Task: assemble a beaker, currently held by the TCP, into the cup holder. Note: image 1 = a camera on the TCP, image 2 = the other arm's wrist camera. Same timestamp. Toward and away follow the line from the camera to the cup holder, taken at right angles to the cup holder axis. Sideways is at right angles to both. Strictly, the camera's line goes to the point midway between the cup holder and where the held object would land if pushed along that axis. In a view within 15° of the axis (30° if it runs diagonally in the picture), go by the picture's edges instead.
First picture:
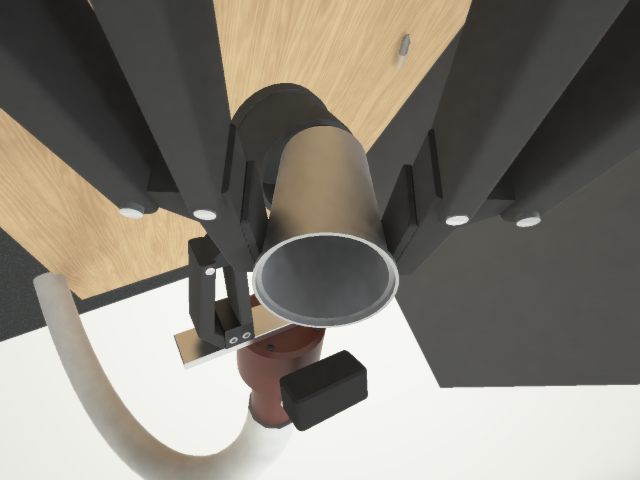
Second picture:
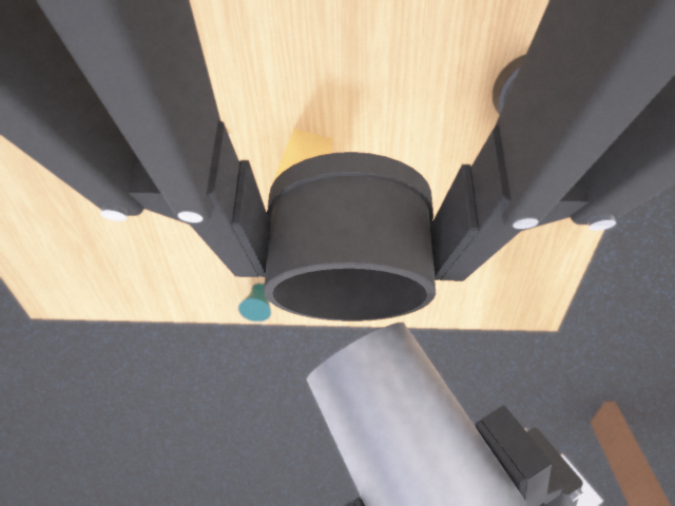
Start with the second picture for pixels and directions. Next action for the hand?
Swing the beaker's rear end 30° to the left, pivoting on its tip. Move the beaker 12 mm toward the viewer. Then push it straight in.
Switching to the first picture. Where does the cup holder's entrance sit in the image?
[309, 172]
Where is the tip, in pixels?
[323, 166]
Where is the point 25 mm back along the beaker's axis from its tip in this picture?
[324, 204]
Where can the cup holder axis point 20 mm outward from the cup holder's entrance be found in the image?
[332, 197]
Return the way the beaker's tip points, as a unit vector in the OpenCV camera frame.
[0.00, -0.69, 0.73]
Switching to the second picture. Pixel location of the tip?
[356, 352]
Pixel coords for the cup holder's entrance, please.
[349, 298]
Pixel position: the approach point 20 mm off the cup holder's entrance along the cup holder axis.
[349, 366]
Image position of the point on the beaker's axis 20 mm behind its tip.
[390, 412]
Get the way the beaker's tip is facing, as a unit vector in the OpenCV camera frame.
[-0.48, -0.79, 0.38]
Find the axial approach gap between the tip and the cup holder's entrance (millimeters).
14
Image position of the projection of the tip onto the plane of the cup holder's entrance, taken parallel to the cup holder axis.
[356, 310]
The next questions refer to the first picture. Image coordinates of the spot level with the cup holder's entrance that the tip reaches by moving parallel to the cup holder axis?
[307, 149]
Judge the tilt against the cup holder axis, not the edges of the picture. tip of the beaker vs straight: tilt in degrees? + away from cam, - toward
+21°
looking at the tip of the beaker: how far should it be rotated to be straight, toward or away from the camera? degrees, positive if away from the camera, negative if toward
-21°
